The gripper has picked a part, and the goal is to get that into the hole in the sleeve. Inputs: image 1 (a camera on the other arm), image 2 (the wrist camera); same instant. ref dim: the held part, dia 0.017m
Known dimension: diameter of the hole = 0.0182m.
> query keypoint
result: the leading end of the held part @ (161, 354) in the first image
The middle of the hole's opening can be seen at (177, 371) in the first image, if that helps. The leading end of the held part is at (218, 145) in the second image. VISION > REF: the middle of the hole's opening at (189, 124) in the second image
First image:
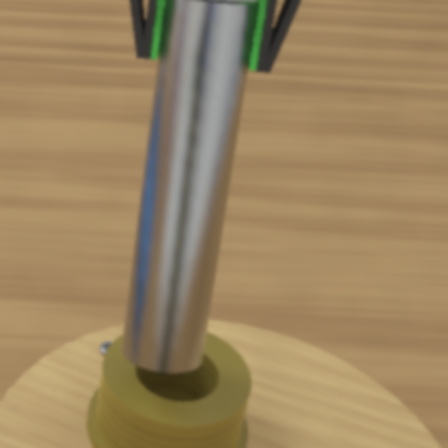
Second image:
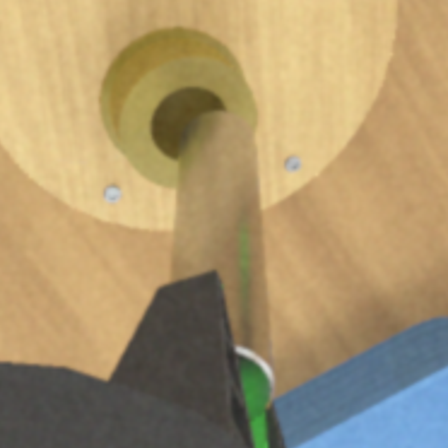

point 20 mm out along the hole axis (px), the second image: (211, 159)
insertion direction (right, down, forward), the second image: [-0.26, -0.30, 0.92]

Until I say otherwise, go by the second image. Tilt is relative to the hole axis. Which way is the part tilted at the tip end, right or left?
Right

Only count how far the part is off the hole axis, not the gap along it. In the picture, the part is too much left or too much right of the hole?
Too much right

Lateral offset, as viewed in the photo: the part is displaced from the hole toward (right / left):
Right
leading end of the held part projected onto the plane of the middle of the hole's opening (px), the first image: (157, 379)
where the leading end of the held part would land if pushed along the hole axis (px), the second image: (210, 132)
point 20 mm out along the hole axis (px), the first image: (190, 299)

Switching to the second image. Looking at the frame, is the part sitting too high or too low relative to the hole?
Too low

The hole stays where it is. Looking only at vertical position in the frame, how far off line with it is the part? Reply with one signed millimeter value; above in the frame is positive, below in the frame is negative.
-2 mm
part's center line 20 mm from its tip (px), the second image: (218, 195)
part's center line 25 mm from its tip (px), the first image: (177, 241)

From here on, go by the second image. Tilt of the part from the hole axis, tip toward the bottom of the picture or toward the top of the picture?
up

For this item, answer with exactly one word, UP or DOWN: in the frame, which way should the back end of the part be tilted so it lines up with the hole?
UP

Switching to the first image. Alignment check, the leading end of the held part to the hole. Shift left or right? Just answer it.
right

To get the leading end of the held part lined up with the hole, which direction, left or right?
right
